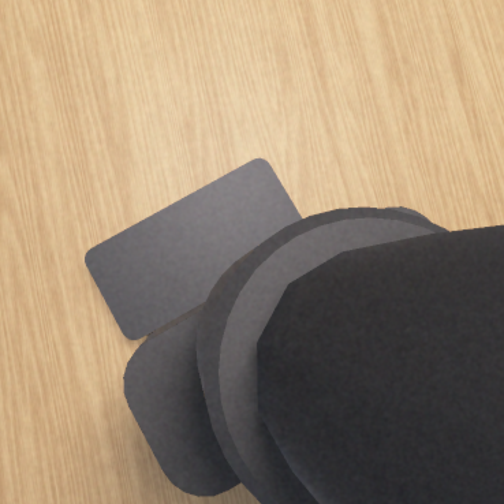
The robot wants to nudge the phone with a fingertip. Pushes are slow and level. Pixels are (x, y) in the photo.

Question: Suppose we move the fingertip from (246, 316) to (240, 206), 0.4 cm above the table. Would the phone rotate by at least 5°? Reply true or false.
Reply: true
